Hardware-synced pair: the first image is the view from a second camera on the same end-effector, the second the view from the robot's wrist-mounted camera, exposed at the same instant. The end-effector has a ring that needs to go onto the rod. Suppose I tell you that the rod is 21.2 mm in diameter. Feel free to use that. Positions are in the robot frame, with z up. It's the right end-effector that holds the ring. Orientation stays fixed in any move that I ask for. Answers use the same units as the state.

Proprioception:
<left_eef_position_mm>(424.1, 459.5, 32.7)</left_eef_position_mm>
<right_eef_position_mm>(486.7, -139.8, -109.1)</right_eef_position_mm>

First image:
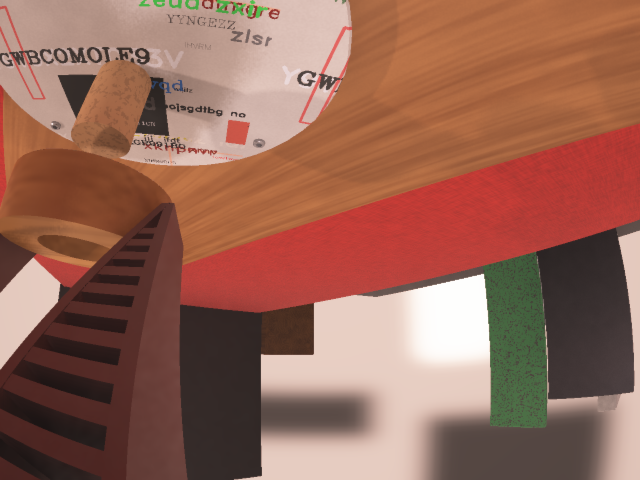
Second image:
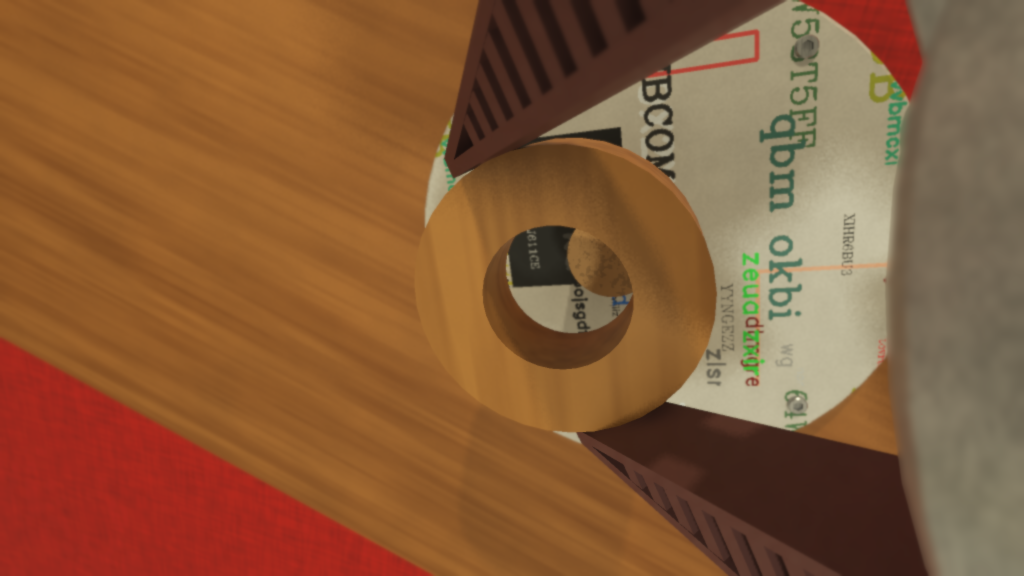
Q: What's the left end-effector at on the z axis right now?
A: 32.7
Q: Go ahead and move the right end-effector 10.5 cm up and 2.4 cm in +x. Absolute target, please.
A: (510.7, -139.8, -4.1)
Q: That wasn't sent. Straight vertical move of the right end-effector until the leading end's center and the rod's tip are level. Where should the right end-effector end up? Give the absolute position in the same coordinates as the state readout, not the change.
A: (486.7, -139.8, -124.4)
